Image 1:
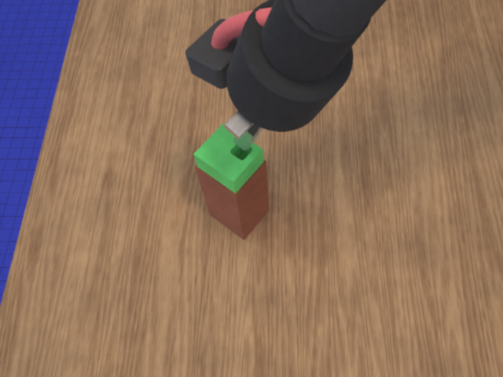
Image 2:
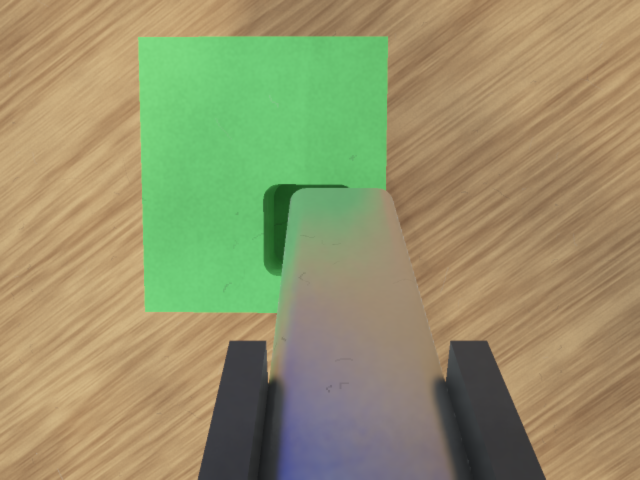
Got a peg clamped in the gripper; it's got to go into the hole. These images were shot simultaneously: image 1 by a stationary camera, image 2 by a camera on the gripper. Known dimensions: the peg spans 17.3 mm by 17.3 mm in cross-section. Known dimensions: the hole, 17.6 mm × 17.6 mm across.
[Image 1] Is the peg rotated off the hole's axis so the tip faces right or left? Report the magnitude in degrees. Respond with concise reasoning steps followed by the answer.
Tip at [244, 140]
10 mm back along its center line: [246, 136]
If it were straight, that would be at [243, 134]
The difference has a component of 2.6 px right
At about 1.04 px/mm, that's 2.6 / 1.04 = 2.5 mm
Its back end leans asin(2.5 / 10) = 14° that way, so its tip points left
Answer: left, 14°
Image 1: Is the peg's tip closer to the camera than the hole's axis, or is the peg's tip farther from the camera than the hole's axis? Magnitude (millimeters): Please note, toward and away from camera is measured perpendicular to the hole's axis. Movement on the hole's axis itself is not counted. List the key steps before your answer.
Tip at [244, 140], hole at [241, 150]
Gap along the axis ≈ 11.7 mm
Pushed straight in, it lands at [244, 146]
Its miss has a component of 3.6 px farther from the camera
Scale that way ≈ 0.85 px/mm
Offset = 3.6 / 0.85 = 4.2 mm
Answer: farther, 4.2 mm
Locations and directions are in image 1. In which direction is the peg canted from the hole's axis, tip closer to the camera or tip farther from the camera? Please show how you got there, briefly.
Tip at [244, 140]
10 mm back along its center line: [246, 136]
If it were straight, that would be at [243, 134]
The difference has a component of 2.0 px closer to the camera
At about 0.87 px/mm, that's 2.0 / 0.87 = 2.3 mm
Its back end leans asin(2.3 / 10) = 13° that way, so its tip points farther from the camera
Answer: farther
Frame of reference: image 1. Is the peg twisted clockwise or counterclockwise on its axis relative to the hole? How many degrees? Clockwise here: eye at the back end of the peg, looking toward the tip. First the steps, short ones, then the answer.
Across its tip, its midline runs from [237, 134] to [250, 146]
Matched to the hole, that would run from [237, 134] to [250, 146]
So it's rolled about 0°
Answer: 0°
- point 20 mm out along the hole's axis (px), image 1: [239, 139]
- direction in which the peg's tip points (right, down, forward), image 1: [-0.23, 0.26, 0.94]
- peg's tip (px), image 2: [340, 235]
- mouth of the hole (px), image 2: [309, 230]
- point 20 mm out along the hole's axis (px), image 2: [304, 240]
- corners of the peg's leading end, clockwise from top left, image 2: [289, 188], [393, 188], [388, 279], [291, 279]
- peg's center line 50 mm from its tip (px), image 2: [356, 454]
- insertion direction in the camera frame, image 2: [0.02, -0.10, 1.00]
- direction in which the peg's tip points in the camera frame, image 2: [0.00, -0.43, 0.90]
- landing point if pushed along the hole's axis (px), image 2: [340, 230]
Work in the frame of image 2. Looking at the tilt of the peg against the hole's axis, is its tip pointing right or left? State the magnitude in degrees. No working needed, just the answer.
left, 1°
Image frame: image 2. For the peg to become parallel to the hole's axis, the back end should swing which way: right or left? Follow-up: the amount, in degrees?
left, 1°
